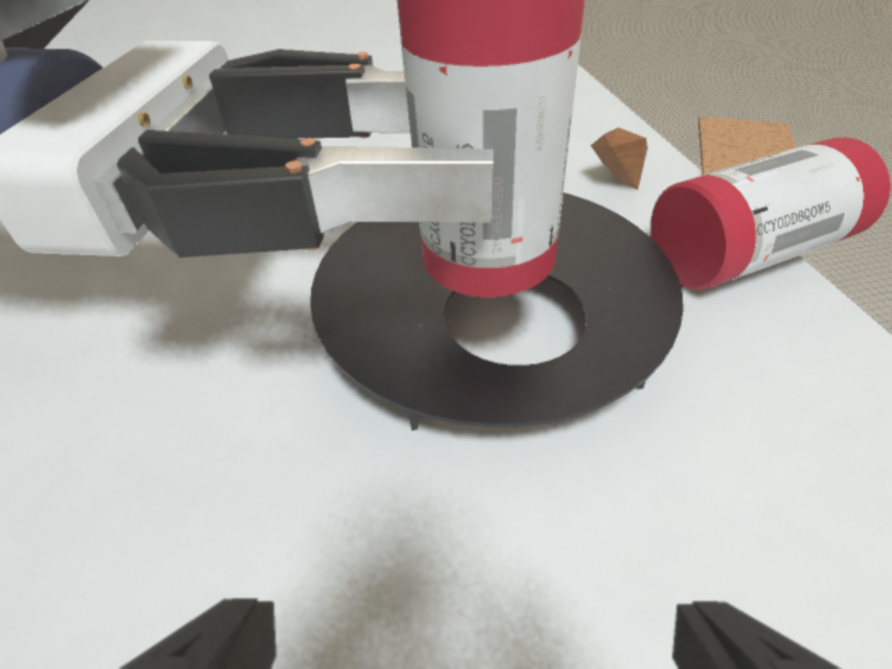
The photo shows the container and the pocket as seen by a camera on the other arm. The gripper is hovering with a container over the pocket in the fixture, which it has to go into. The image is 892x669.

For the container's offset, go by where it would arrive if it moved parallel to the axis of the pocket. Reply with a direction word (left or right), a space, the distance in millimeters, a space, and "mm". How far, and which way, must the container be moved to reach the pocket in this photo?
right 12.6 mm

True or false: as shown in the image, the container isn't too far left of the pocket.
False

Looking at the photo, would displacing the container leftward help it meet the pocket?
No
